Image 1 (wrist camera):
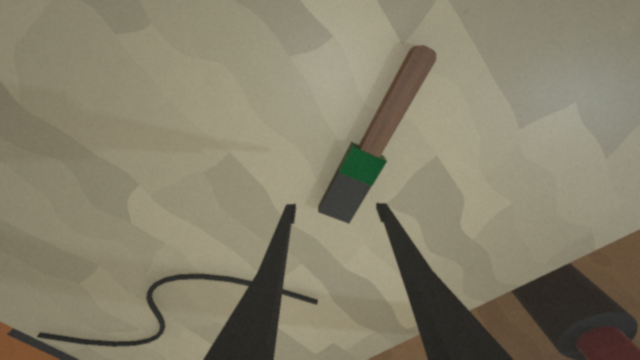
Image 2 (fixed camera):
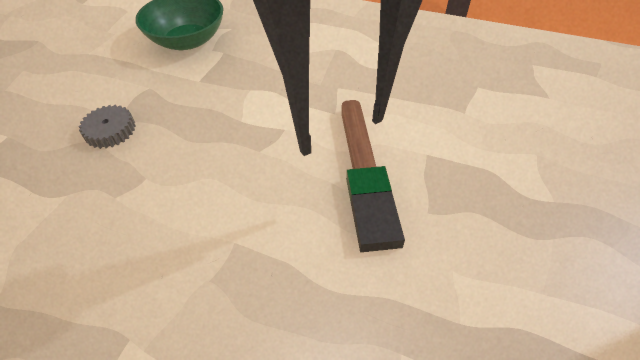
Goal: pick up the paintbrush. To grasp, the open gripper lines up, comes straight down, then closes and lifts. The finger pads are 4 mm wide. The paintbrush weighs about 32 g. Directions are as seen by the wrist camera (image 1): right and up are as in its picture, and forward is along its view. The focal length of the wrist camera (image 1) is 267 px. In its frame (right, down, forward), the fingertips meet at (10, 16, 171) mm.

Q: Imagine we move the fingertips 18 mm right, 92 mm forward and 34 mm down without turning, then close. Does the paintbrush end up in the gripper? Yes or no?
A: No

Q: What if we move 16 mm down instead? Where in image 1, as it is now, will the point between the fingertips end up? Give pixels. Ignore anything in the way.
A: (336, 230)

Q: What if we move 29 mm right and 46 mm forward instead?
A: (368, 200)

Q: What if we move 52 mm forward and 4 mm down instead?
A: (332, 204)

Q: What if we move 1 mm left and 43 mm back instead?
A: (339, 214)
